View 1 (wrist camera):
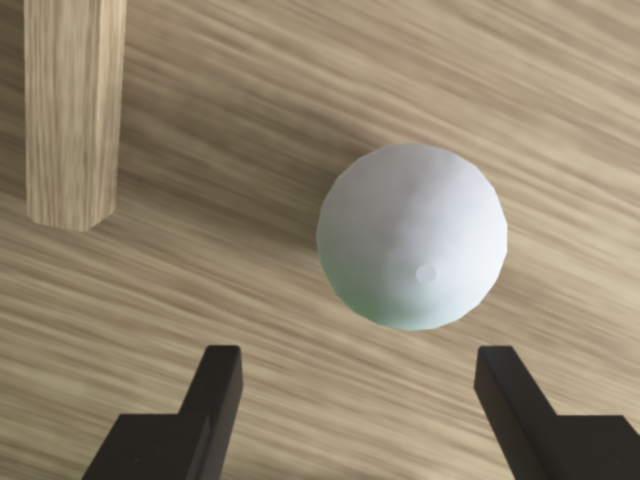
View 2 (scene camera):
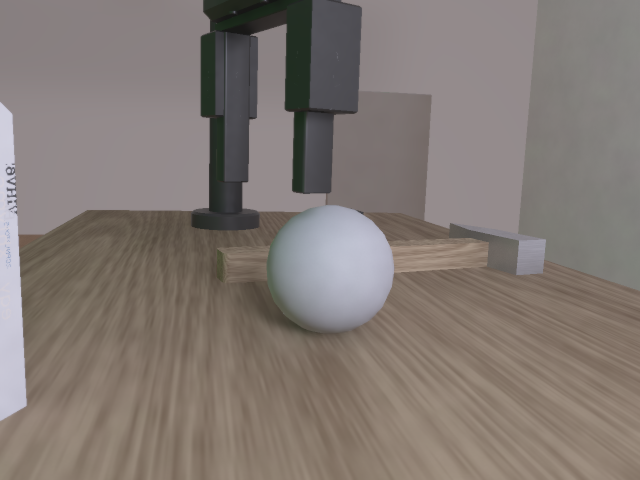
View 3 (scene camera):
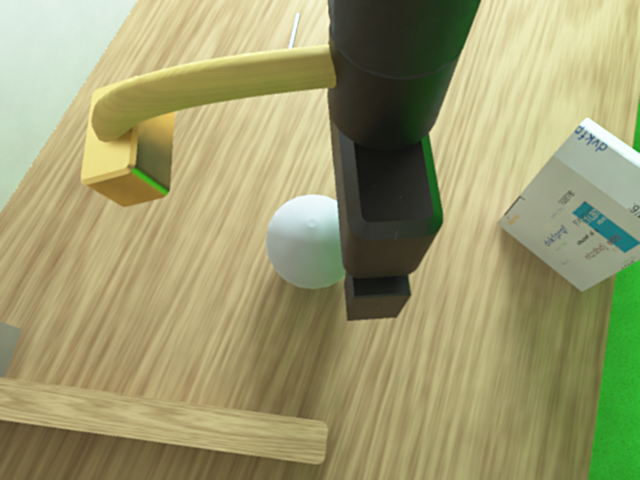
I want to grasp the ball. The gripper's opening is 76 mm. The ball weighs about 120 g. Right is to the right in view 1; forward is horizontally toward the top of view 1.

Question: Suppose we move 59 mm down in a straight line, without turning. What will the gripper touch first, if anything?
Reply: The ball
